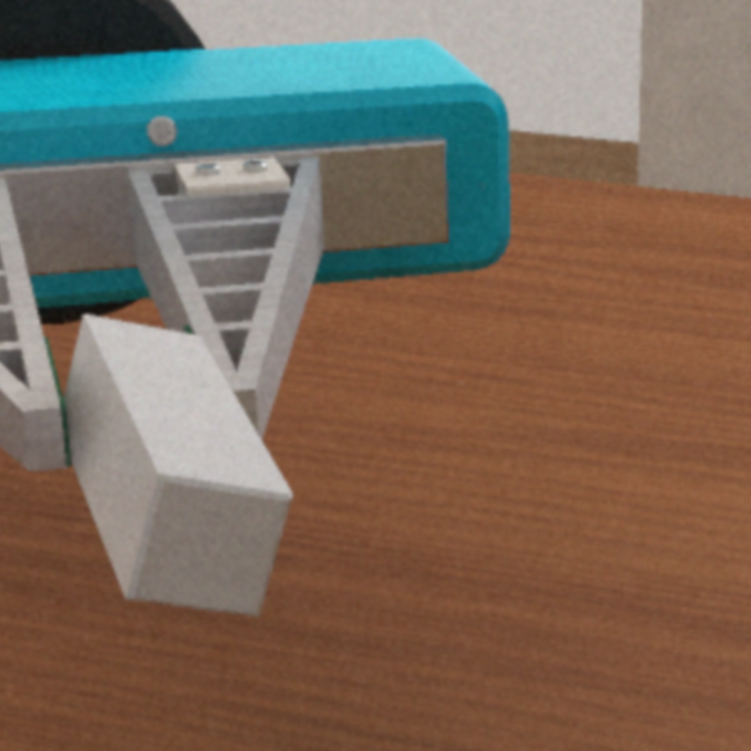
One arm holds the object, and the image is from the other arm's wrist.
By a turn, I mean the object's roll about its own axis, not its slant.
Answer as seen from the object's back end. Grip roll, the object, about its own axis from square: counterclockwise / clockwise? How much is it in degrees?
counterclockwise, 18°
